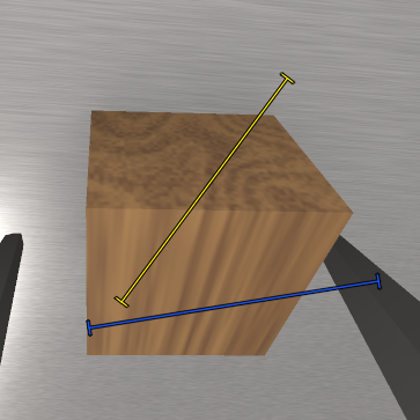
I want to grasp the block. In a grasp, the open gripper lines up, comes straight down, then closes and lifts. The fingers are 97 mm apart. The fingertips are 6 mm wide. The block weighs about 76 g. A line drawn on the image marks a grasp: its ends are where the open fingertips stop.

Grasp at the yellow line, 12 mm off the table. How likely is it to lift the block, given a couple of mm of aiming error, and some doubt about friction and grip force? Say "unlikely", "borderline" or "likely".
likely
